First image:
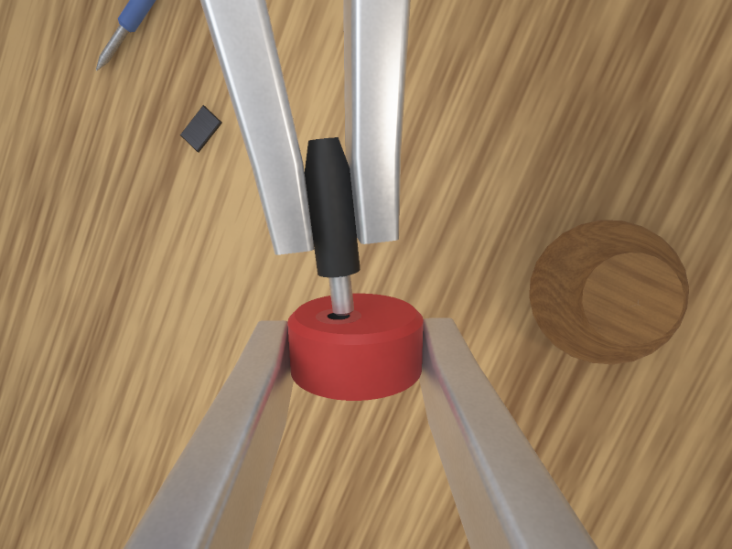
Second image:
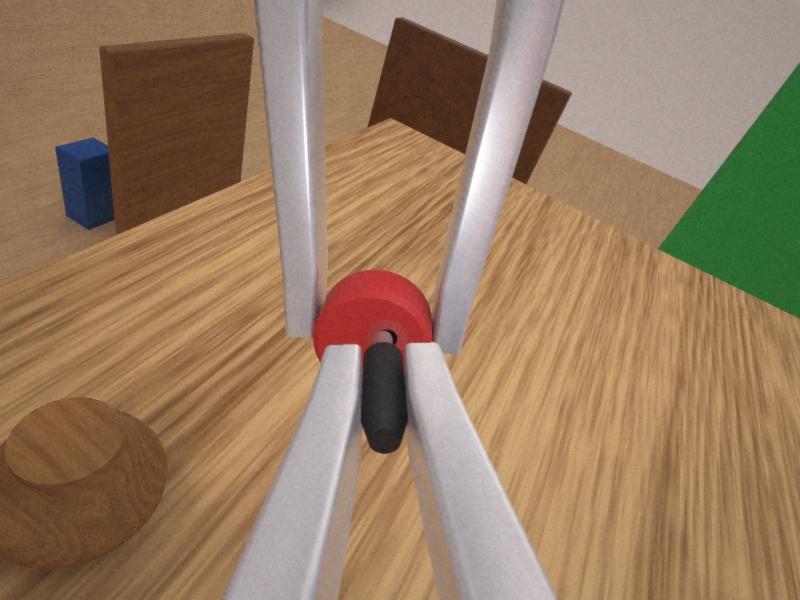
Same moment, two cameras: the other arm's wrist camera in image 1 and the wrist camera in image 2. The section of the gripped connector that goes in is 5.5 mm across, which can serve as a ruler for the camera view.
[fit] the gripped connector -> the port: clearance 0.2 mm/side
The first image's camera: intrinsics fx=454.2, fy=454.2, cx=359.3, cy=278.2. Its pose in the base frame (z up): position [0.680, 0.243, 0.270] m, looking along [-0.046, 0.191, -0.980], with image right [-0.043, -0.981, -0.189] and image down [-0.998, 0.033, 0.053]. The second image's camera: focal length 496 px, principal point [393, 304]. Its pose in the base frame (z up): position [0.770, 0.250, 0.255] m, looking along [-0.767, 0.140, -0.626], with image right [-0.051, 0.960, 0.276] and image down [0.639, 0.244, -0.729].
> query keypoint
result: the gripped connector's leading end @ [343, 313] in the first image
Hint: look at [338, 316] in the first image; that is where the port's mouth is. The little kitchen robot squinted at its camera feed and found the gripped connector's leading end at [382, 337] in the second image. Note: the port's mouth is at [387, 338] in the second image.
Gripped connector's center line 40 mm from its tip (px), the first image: [324, 150]
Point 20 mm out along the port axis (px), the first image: [336, 238]
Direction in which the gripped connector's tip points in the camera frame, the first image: [0.10, 0.96, 0.27]
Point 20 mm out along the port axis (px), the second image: [381, 378]
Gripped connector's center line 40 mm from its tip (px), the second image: [384, 433]
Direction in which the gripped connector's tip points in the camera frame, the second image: [-0.03, -0.46, 0.89]
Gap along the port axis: 1 mm
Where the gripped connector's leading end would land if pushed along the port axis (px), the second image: [382, 335]
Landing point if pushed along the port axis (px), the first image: [343, 316]
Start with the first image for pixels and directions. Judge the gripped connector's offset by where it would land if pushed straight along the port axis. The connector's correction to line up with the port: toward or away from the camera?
Away
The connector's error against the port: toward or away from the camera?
Toward
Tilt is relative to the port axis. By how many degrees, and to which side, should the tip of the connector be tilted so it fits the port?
5° to the left
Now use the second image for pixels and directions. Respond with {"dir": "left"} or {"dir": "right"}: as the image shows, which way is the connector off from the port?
{"dir": "left"}
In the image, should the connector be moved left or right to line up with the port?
Right
